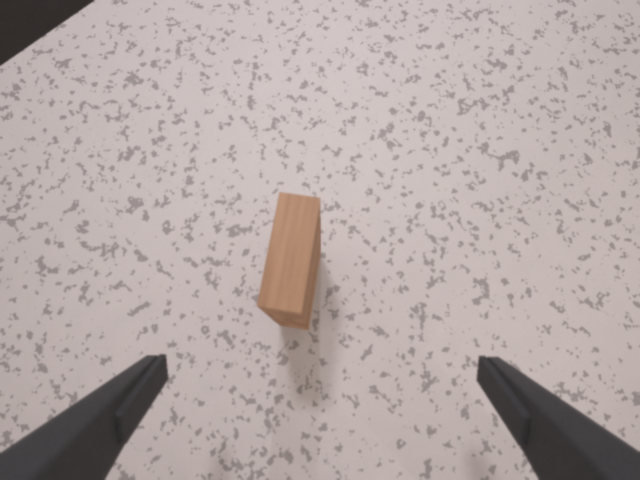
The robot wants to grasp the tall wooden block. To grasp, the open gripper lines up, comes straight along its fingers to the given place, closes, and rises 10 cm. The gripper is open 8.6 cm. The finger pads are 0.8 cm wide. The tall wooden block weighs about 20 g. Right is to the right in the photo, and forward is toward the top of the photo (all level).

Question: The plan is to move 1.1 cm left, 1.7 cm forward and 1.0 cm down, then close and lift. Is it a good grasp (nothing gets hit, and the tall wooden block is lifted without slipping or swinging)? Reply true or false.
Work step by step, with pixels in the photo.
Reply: Open fingertips: (152, 308) and (425, 308)
Their height above the table: 5.9 cm
Way in: clear.
The fingers overlap it by 0.9 cm from their tips.
Width at the pads: 1.3 cm
Once gripped, the pads press on it head-on.
Weight: about 20 g
Center of mass: (296, 273)
The pads can hold that.
Answer: true
